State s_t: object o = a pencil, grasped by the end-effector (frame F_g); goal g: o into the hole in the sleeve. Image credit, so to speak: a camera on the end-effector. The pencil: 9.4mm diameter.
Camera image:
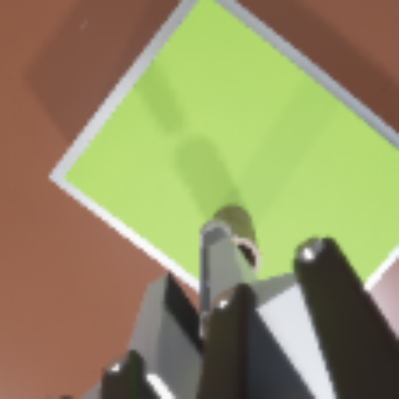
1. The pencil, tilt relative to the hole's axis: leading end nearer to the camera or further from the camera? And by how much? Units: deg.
Unclear from this view: probably between 17 deg nearer and 17 deg further. A closer look or another angle would help.
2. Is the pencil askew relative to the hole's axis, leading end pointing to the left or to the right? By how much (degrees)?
Hard to tell from this view: somewhere between 23 deg left and 10 deg right. I'd look again from closer, or from another side.
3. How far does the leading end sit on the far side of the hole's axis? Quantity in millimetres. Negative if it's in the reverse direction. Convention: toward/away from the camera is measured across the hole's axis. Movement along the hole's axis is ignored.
-9.9
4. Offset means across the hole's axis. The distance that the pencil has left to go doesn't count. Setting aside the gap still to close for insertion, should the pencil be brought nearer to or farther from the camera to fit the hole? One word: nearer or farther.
farther
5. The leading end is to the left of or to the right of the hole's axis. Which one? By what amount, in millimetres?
5.2 mm left
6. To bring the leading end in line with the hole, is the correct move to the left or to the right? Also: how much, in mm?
5.2 mm right
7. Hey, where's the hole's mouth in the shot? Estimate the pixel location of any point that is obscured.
(236,260)
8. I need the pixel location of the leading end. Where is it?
(215,234)
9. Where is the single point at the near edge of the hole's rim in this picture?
(234,242)
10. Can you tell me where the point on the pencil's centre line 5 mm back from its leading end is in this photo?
(215,238)
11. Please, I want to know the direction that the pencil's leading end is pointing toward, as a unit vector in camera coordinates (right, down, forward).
[0.10, -0.23, 0.97]
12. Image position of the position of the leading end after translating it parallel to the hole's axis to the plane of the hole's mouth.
(215,230)
